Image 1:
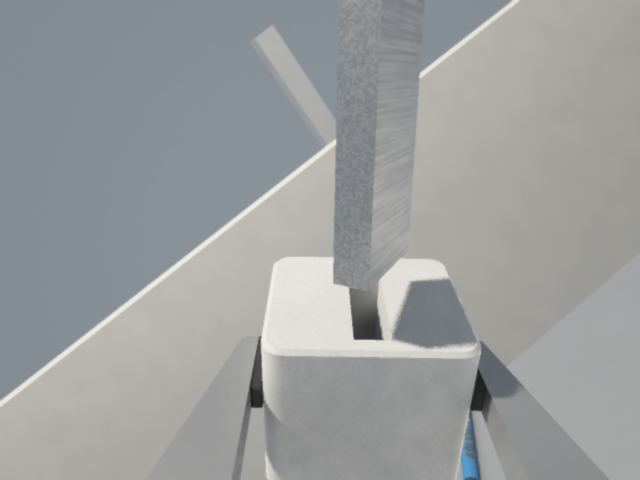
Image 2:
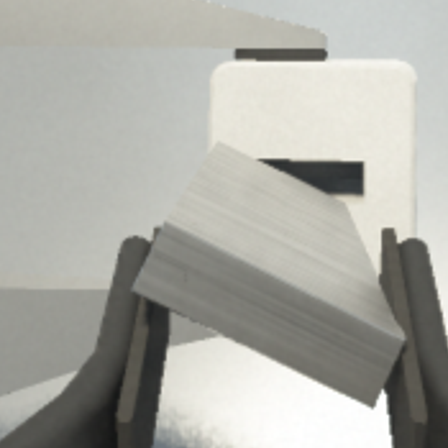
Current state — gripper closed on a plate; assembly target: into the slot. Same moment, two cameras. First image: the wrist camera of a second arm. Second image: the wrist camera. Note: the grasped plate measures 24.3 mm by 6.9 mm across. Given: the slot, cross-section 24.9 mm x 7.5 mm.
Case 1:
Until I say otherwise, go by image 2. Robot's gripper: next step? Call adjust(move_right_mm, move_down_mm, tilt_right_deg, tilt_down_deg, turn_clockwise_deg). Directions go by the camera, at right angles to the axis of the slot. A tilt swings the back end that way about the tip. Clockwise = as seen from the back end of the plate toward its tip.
adjust(2.6, -0.3, -9, 0, -25)

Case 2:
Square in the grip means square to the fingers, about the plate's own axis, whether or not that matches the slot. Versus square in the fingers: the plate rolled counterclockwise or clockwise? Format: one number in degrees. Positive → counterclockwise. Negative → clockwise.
-25

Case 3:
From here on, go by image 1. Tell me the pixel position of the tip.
(373, 266)

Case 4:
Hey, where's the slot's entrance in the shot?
(367, 304)

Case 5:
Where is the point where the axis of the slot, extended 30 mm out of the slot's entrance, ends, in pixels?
(377, 167)

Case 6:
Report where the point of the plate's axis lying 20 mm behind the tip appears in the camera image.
(378, 165)

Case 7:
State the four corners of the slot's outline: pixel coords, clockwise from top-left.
(347, 274), (379, 274), (393, 340), (353, 339)

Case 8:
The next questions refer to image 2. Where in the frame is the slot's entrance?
(295, 180)

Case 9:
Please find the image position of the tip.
(272, 190)

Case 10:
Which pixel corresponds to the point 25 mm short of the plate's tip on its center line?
(271, 214)

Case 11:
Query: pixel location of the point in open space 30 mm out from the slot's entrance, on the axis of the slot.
(270, 207)

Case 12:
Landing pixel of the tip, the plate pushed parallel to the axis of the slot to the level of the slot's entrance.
(281, 181)

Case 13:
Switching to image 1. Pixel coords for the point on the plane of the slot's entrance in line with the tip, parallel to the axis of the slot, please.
(370, 311)
